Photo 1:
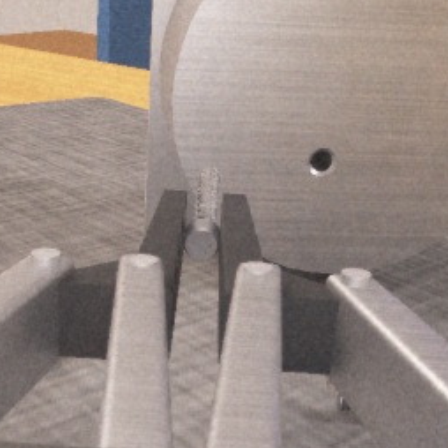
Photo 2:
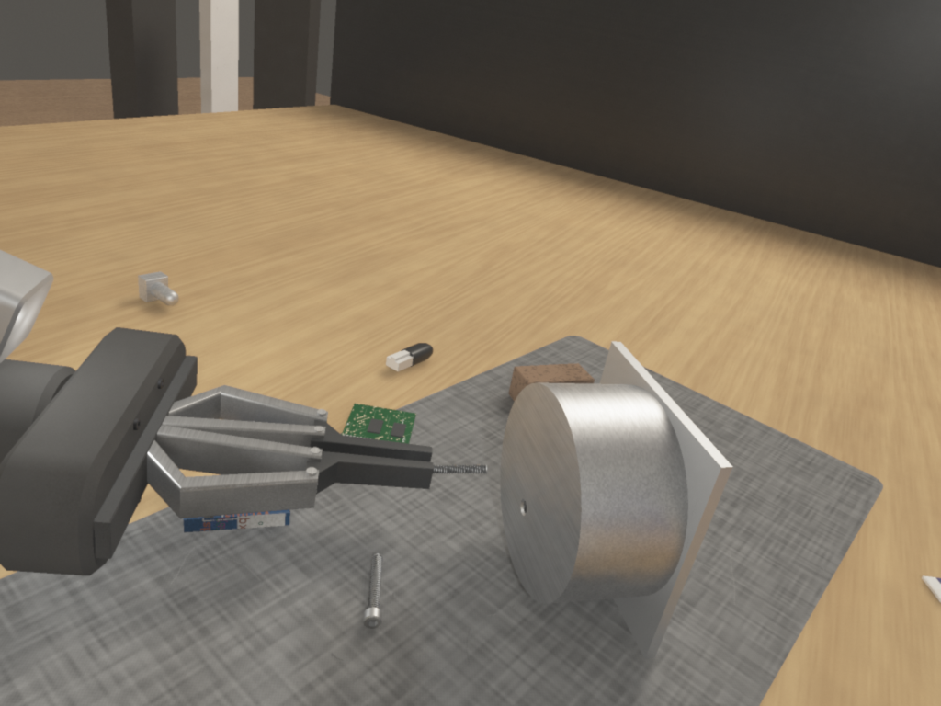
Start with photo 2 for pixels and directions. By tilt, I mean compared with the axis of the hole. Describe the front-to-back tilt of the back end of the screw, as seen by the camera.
Leaning away from the camera
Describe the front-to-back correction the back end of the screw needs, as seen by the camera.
Leaning toward the camera
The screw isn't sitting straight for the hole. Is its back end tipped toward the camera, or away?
Away
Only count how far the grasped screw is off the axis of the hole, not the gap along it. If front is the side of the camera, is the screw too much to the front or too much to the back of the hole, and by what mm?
Too much to the back, 24.9 mm.
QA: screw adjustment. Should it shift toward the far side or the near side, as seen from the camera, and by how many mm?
Near side, 24.9 mm
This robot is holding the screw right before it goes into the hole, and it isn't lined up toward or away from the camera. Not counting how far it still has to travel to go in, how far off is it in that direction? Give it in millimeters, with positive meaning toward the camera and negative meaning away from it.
-24.9 mm
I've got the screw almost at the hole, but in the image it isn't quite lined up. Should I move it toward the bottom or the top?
bottom
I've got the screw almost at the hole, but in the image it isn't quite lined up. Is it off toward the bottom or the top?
top
